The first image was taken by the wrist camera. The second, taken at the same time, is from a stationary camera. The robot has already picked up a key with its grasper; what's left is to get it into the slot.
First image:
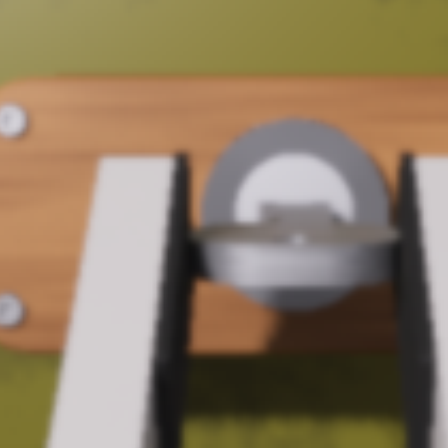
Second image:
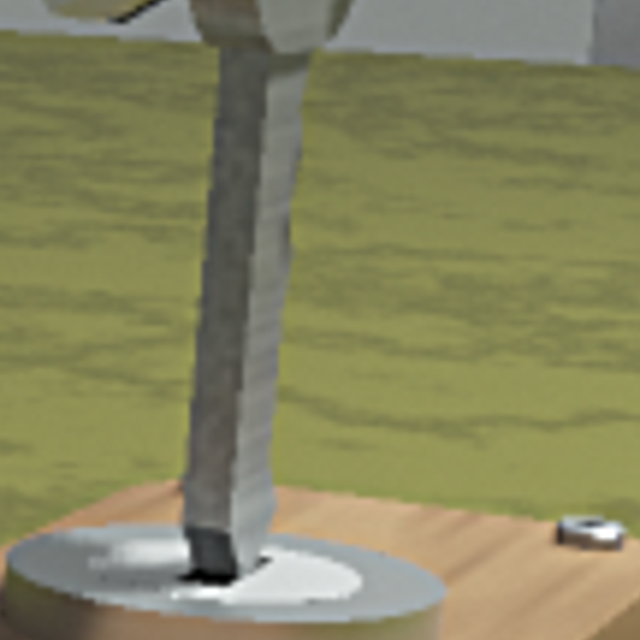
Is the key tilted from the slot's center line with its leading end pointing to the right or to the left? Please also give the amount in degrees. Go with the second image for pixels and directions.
0°
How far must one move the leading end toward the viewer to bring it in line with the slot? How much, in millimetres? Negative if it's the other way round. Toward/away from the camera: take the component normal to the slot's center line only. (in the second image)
0
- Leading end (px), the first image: (293, 214)
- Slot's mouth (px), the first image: (294, 214)
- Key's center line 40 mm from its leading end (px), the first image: (294, 253)
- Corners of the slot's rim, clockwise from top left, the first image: (258, 202), (330, 202), (330, 226), (258, 226)
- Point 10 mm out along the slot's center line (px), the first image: (294, 222)
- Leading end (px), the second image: (225, 568)
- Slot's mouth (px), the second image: (224, 570)
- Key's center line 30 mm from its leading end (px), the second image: (274, 10)
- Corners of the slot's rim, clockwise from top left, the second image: (171, 581), (223, 553), (275, 560), (224, 589)
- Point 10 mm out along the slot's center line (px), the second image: (240, 389)
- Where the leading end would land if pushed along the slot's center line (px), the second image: (225, 570)
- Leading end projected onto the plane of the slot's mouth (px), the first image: (293, 213)
